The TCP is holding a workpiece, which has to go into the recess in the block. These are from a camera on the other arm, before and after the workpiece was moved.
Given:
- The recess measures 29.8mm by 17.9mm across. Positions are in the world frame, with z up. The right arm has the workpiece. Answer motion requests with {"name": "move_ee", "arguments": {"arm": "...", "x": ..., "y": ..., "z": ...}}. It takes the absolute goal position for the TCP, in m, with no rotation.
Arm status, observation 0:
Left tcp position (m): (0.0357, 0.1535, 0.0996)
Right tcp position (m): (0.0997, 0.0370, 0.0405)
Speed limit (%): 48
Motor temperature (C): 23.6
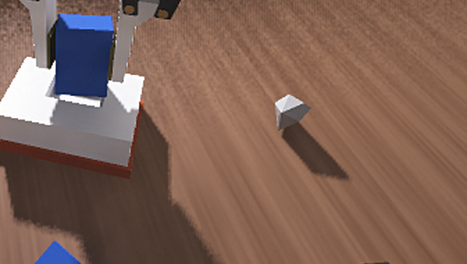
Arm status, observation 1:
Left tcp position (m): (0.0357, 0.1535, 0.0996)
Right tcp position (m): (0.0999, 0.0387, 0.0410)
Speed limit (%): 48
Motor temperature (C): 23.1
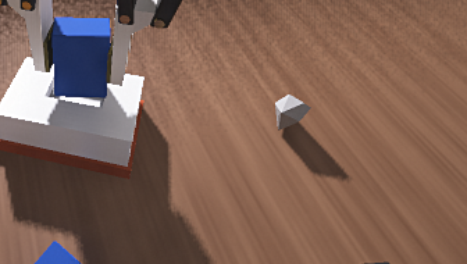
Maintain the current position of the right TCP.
{"name": "move_ee", "arguments": {"arm": "right", "x": 0.0999, "y": 0.0387, "z": 0.0410}}
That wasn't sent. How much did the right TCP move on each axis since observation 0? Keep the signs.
(0.0002, 0.0017, 0.0005)
